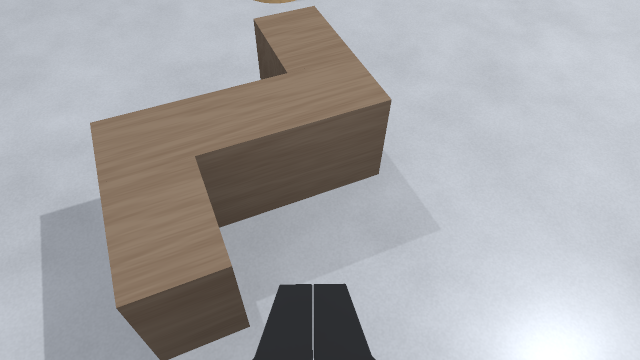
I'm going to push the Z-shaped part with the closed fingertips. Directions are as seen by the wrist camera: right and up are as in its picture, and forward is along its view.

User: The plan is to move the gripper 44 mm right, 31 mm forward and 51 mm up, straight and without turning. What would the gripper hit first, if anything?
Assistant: Nothing
